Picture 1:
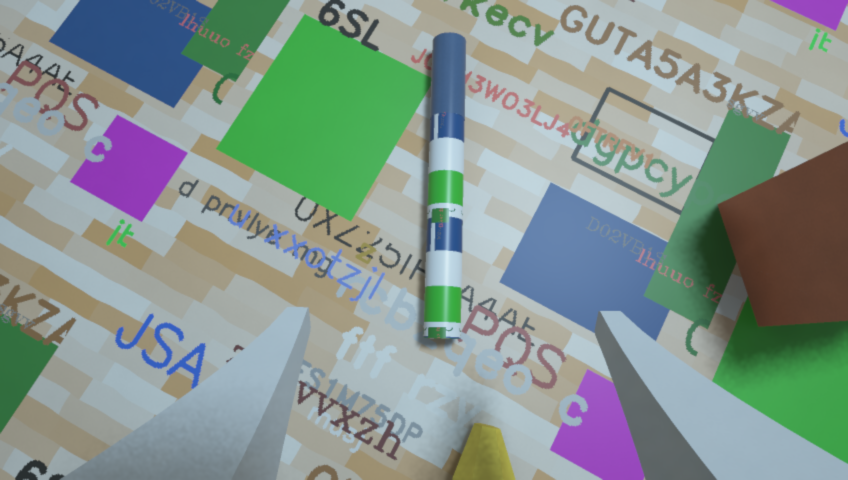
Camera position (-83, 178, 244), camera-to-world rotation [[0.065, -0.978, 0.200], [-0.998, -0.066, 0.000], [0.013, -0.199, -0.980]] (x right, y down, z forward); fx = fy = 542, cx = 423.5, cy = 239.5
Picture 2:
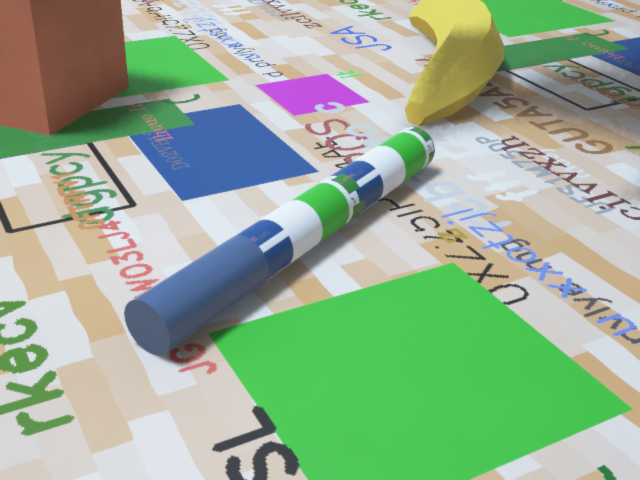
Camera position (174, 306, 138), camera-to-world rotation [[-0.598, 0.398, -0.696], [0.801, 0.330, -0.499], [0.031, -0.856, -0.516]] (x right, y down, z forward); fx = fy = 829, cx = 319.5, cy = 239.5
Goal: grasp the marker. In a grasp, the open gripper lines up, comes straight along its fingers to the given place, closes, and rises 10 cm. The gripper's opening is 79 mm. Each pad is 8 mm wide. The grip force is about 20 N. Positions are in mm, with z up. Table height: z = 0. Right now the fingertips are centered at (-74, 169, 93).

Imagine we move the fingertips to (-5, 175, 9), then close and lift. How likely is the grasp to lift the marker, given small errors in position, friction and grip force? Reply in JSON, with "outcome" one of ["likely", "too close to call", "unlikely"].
{"outcome": "likely"}
